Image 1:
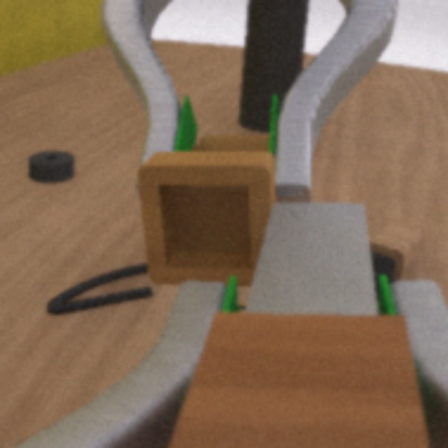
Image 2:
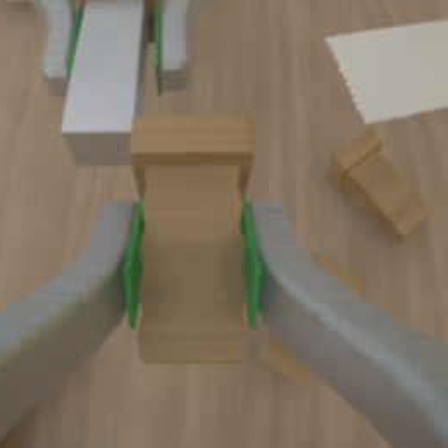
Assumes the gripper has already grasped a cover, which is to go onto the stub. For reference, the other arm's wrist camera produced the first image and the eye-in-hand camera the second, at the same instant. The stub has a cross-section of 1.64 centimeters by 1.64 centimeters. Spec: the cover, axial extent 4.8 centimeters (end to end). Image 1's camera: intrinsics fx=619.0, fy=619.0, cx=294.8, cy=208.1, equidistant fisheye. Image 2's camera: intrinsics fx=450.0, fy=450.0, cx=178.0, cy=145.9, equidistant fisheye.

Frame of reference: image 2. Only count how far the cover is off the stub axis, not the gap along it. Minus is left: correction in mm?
-20.7 mm
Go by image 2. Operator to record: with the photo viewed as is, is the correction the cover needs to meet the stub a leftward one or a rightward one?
Leftward
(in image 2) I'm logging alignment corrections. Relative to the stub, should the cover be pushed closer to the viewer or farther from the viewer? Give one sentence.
It should be pushed farther from the viewer.
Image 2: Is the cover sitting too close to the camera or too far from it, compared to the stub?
Too close
